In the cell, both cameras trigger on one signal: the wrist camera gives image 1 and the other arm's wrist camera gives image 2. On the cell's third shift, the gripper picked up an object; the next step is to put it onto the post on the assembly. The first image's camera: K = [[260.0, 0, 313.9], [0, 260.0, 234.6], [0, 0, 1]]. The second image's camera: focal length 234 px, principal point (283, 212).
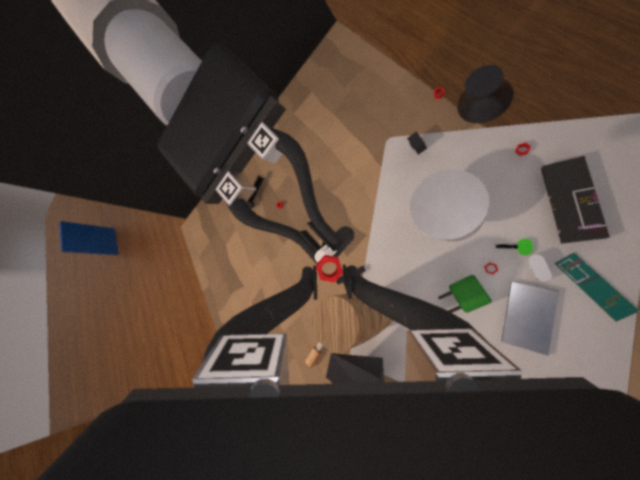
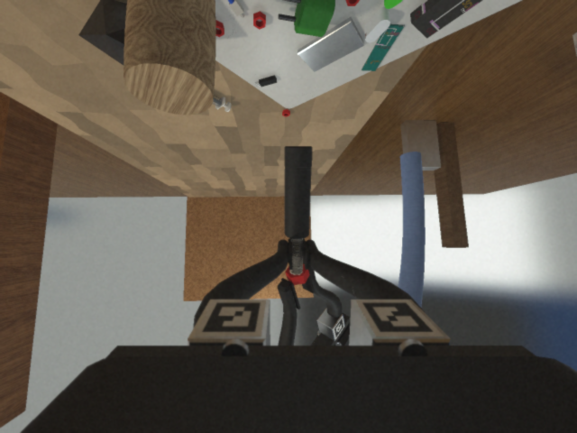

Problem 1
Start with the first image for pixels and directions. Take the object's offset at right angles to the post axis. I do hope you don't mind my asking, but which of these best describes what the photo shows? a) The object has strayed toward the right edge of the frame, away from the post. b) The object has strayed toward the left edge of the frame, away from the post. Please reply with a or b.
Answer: a
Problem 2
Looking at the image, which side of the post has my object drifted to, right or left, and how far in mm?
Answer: Right, 5.1 mm
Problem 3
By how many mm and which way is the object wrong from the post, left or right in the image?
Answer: 5.1 mm right
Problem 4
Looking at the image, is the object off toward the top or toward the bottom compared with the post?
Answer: It's off toward the bottom of the image.
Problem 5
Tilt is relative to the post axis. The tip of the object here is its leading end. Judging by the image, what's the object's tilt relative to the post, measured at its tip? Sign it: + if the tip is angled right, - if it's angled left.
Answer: -18.1°
